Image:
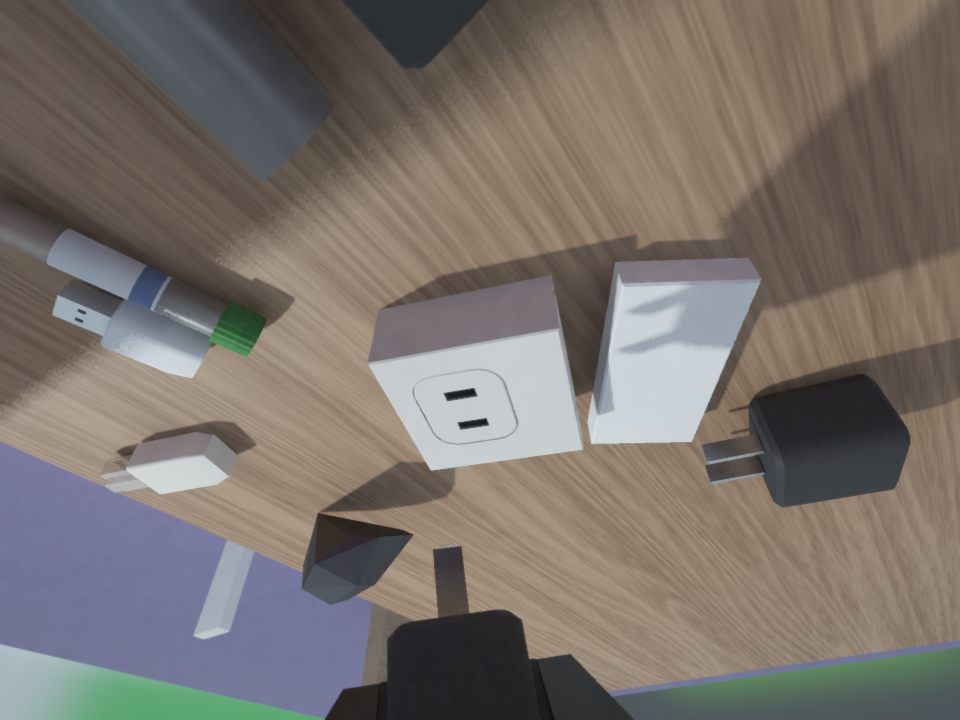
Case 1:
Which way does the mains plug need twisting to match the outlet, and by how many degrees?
Counterclockwise, 14°

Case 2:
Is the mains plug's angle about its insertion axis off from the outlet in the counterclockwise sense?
No.

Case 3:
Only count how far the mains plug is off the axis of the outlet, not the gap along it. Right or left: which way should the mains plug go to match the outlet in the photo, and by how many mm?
Right, 3.3 mm

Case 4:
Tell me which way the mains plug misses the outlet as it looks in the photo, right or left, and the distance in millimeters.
Left, 3.3 millimeters

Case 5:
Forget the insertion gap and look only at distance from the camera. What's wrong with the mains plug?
Too far from the camera.

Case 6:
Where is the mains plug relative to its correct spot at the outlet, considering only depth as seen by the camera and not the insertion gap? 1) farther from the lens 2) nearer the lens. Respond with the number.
1

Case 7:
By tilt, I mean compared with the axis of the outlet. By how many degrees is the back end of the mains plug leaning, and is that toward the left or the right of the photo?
8°, toward the right.
